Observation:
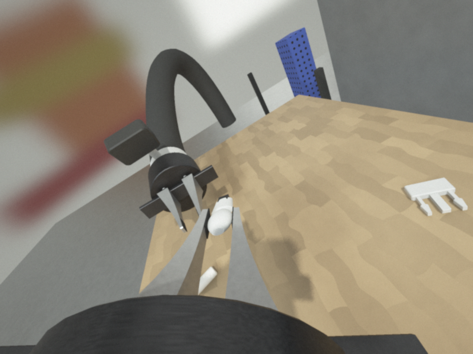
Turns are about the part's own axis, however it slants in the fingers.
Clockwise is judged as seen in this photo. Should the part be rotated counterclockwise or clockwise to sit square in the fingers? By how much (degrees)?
clockwise, 18°
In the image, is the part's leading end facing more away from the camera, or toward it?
away
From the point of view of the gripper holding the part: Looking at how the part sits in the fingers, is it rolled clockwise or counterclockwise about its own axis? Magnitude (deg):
counterclockwise, 18°
